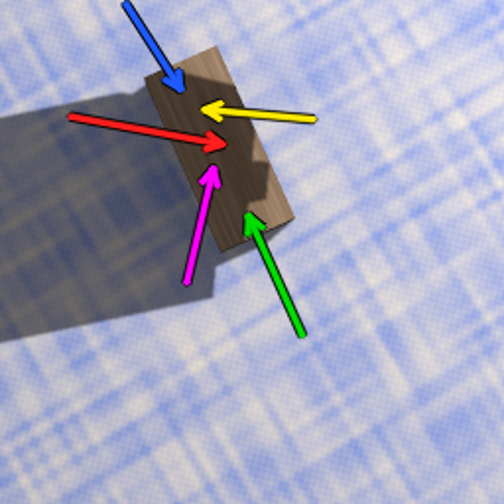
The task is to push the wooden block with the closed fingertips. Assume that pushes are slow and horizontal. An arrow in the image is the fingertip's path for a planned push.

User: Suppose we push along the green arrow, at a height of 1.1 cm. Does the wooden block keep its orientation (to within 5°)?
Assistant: Yes
